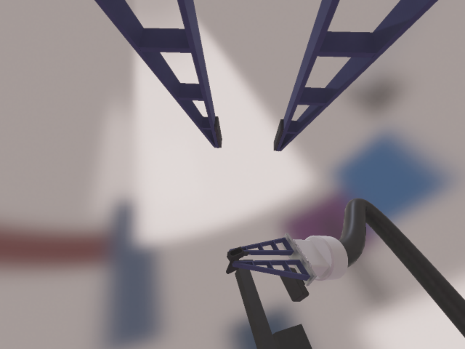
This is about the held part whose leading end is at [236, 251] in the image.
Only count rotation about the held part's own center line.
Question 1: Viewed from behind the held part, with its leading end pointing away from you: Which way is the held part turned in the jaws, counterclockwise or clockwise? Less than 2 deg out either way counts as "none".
clockwise
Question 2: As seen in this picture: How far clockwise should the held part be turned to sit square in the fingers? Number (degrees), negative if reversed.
13.0
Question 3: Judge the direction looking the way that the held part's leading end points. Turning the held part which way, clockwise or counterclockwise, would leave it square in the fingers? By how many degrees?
counterclockwise, 13.0 deg
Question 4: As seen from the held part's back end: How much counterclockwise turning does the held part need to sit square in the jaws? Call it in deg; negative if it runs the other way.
13.0
